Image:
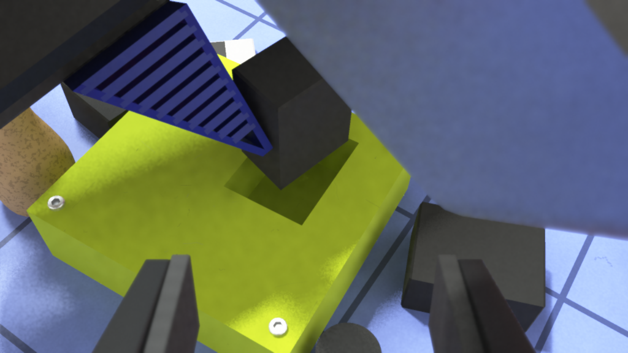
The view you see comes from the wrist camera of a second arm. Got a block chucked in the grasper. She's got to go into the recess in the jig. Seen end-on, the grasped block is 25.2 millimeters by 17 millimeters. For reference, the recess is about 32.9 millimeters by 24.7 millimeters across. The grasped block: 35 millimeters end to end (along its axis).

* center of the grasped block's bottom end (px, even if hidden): (295, 147)
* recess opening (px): (293, 163)
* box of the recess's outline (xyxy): [223, 110, 359, 225]
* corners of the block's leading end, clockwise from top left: (244, 152), (308, 108), (344, 141), (281, 188)
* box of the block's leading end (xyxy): [244, 108, 344, 188]
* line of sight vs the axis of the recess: 38°
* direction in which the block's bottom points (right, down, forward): [-0.03, 0.54, 0.84]
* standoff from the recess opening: 1 mm
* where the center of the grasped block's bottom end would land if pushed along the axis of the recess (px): (295, 150)
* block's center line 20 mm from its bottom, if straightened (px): (296, 97)
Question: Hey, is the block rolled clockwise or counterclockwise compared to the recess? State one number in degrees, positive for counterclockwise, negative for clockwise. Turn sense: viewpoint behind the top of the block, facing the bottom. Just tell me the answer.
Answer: -18
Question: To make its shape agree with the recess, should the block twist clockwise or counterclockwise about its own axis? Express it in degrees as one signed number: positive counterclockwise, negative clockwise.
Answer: 18
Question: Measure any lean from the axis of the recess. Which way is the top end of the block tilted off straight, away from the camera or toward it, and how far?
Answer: Toward the camera, 5 degrees
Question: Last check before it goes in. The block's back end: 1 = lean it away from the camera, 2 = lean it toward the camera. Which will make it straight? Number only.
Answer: 1
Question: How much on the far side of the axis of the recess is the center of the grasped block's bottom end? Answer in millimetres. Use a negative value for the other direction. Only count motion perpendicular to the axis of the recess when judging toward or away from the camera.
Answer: 5
